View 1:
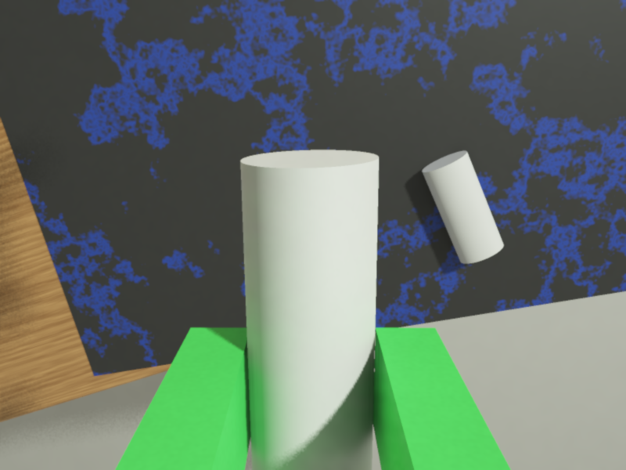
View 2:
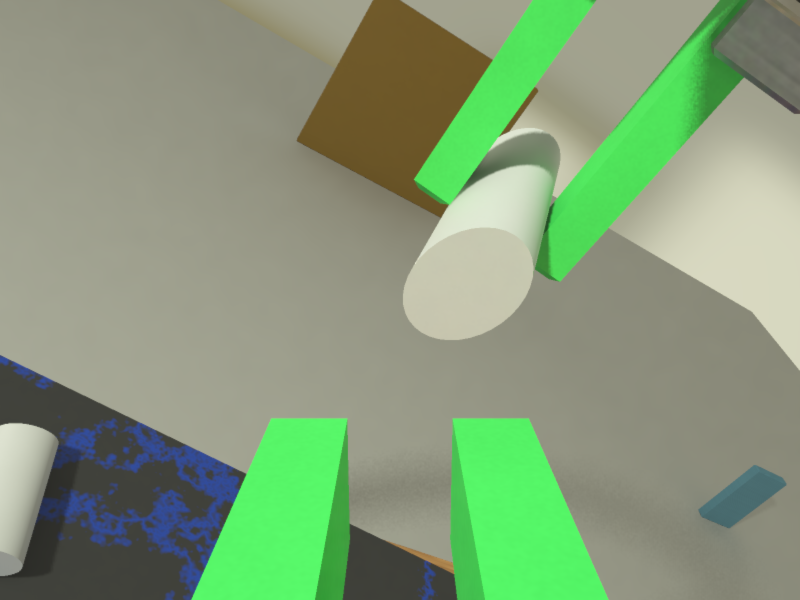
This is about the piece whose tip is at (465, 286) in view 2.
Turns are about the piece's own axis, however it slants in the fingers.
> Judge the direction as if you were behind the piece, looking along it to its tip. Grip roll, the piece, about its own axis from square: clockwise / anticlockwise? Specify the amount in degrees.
anticlockwise, 12 degrees
